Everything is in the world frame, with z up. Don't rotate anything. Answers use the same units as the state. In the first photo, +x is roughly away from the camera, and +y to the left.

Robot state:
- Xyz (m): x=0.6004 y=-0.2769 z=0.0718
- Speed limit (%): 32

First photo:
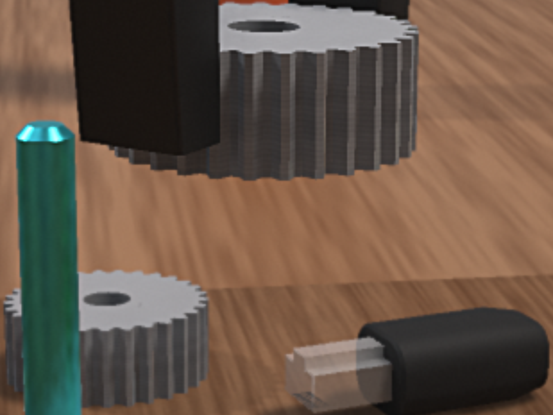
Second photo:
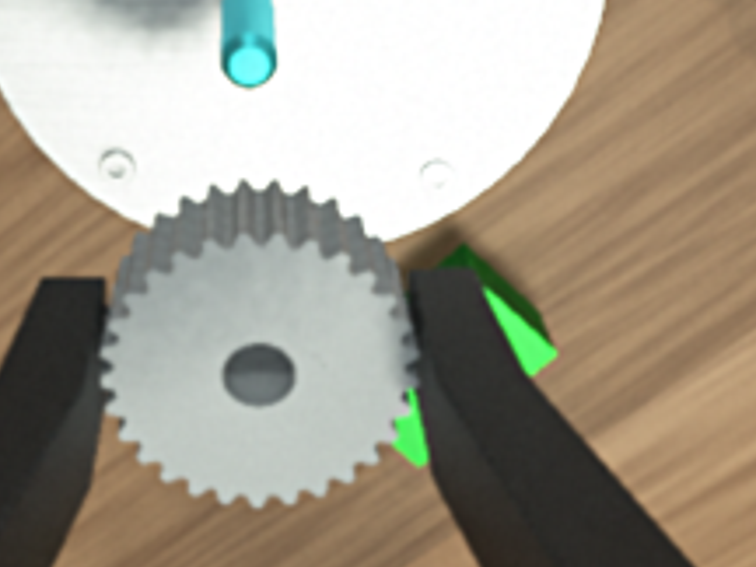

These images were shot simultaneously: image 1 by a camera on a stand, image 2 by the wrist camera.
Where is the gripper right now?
x=0.6004 y=-0.2769 z=0.0718
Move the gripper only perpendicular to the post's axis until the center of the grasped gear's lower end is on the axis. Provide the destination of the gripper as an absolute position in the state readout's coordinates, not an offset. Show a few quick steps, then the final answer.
Now at x=0.6004 y=-0.2769 z=0.0718
Move by x=0.0135 y=0.0285 z=0.0000
x: 0.6004 + 0.0135 = 0.6139
y: -0.2769 + 0.0285 = -0.2484
z: 0.0718 + 0.0000 = 0.0718
So: x=0.6139 y=-0.2484 z=0.0718
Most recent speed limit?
32%
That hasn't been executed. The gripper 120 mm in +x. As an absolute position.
x=0.7204 y=-0.2769 z=0.0718
